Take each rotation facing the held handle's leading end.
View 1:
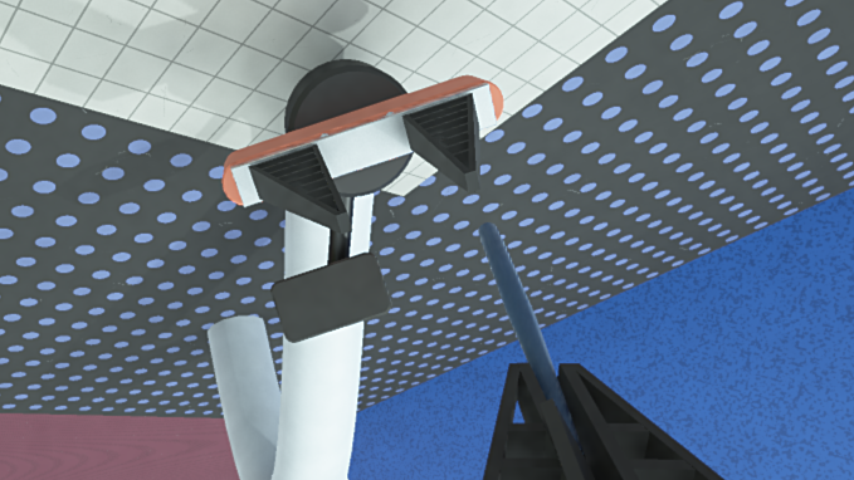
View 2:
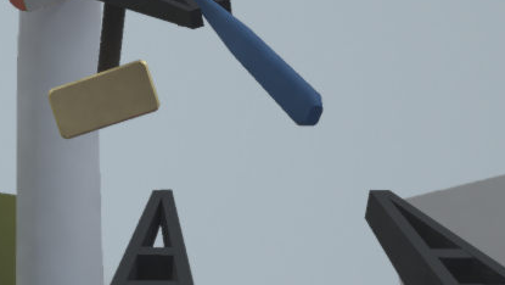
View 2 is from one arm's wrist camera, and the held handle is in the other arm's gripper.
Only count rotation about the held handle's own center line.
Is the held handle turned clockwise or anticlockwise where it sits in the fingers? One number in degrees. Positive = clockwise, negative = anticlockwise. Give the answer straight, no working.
29
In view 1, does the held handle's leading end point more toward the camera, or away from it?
Away
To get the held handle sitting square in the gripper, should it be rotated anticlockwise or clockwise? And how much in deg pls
29 degrees anticlockwise
